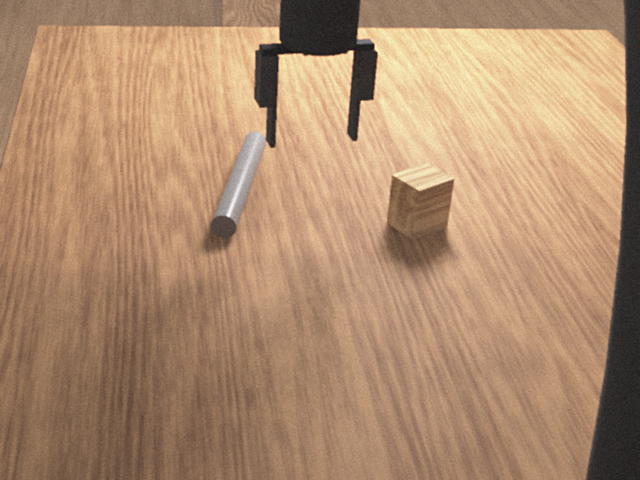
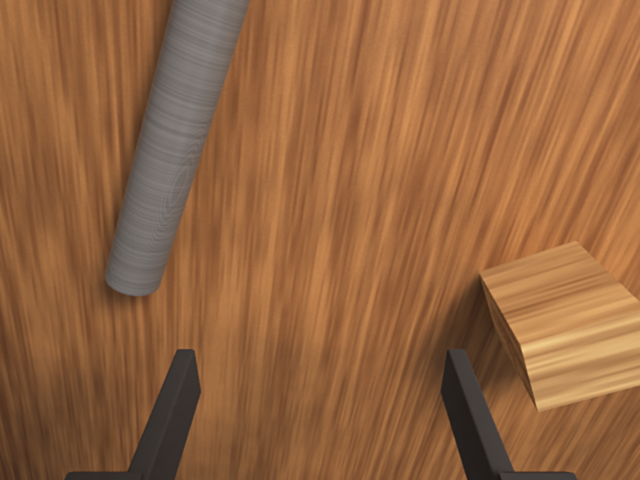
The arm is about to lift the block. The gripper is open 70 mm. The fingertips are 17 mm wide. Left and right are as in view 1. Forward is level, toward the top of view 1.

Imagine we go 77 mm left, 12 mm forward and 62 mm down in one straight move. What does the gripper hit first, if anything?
Nothing
